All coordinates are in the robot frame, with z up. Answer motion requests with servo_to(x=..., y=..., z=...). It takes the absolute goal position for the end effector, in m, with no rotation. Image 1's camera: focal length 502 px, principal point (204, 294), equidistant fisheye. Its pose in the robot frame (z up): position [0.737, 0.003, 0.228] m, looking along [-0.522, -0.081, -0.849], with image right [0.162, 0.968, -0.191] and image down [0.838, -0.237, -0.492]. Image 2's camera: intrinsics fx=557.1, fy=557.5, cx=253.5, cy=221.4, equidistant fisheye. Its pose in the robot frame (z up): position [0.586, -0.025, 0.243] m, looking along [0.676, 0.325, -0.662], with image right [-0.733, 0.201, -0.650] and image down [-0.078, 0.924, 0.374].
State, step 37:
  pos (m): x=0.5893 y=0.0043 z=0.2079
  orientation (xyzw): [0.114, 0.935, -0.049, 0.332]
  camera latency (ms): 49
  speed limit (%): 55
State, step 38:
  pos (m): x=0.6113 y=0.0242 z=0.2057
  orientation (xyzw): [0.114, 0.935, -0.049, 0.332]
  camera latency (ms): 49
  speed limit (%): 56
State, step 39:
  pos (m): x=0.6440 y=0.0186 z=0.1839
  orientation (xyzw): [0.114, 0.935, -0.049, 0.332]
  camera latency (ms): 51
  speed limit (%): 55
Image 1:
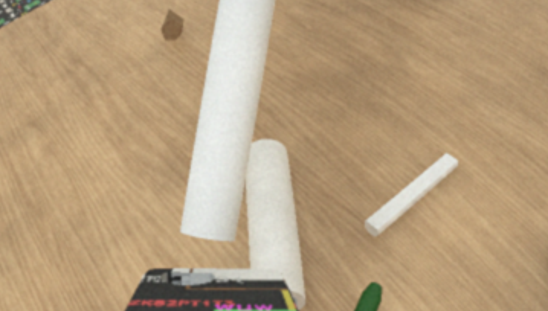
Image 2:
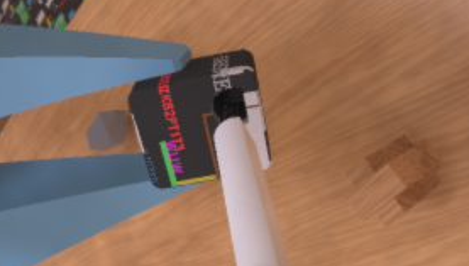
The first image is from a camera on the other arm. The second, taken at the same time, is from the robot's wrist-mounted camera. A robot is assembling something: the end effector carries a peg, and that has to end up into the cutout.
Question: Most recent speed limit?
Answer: 55%
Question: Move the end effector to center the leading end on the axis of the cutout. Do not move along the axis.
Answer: servo_to(x=0.6432, y=0.0148, z=0.1845)
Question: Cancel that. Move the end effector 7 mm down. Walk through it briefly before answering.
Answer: Now at x=0.6440 y=0.0186 z=0.1839
Move by x=0.0000 y=0.0000 z=-0.0070
x: 0.6440 + 0.0000 = 0.6440
y: 0.0186 + 0.0000 = 0.0186
z: 0.1839 - 0.0070 = 0.1769
Answer: servo_to(x=0.6440, y=0.0186, z=0.1769)
